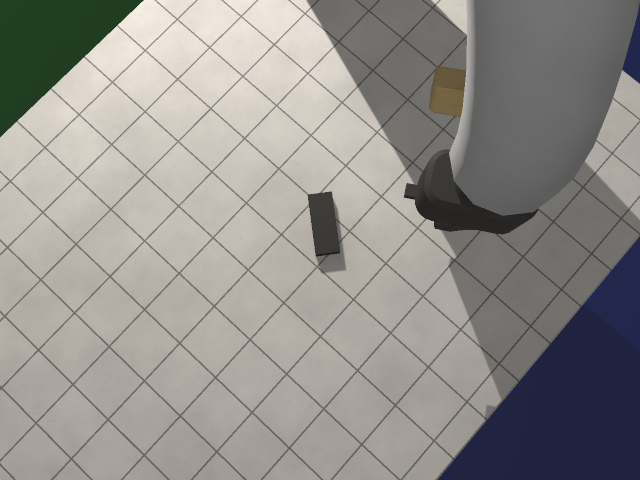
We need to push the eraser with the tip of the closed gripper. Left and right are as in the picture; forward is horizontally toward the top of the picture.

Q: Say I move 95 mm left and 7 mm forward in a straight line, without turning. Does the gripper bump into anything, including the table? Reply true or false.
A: false
